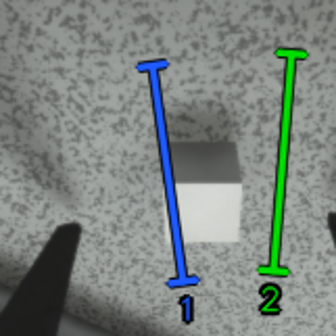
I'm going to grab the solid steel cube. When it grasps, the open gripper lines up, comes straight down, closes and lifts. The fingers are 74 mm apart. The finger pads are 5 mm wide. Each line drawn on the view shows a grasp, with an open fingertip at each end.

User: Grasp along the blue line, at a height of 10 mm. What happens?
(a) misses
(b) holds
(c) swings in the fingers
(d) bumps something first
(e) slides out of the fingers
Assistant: b
